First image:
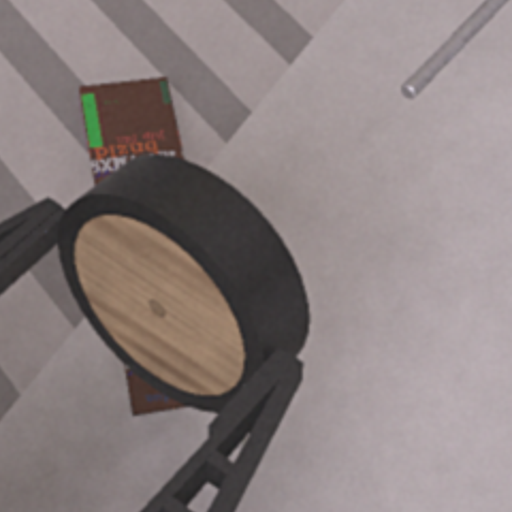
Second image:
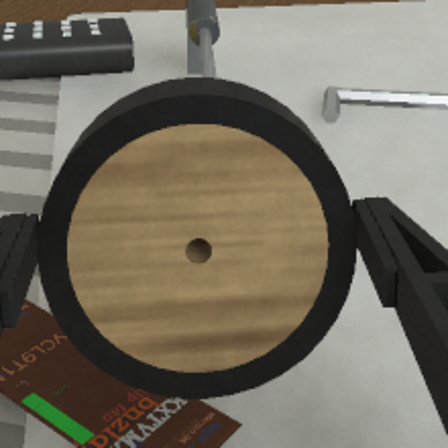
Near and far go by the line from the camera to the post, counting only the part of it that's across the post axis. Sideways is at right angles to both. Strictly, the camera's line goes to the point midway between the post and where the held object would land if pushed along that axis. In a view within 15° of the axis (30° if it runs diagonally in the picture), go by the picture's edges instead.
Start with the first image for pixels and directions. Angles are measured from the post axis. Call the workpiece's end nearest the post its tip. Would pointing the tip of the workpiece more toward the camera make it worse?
No

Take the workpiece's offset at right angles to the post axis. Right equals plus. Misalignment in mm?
-4 mm
